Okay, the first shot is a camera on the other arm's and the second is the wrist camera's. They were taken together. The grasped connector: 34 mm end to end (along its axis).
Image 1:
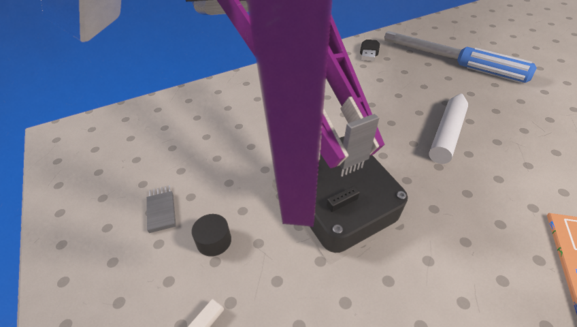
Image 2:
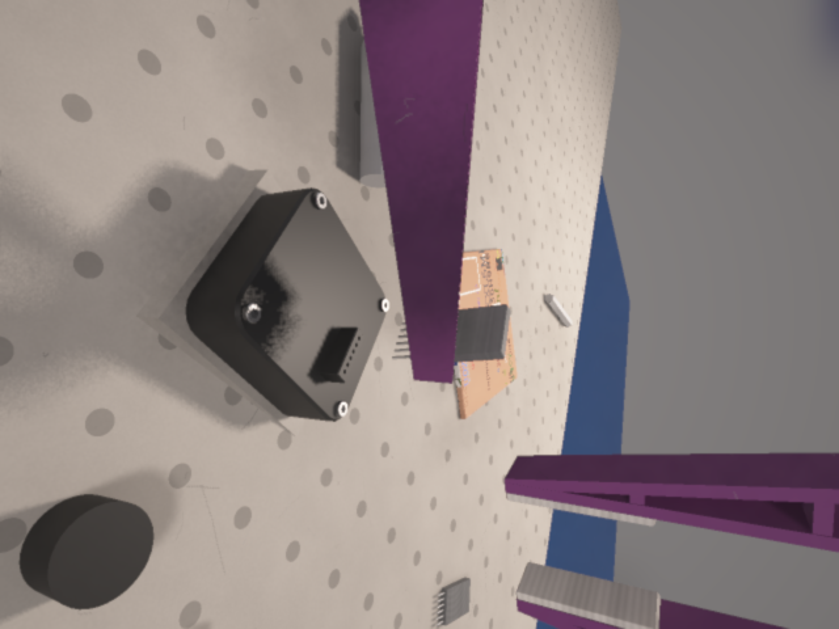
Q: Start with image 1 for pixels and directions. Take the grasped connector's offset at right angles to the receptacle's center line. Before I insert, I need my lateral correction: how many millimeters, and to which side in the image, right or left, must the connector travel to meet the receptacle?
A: 1.3 mm, left
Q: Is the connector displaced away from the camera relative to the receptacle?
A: Yes
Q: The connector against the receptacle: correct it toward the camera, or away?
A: toward the camera
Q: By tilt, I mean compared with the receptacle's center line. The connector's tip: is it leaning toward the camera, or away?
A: toward
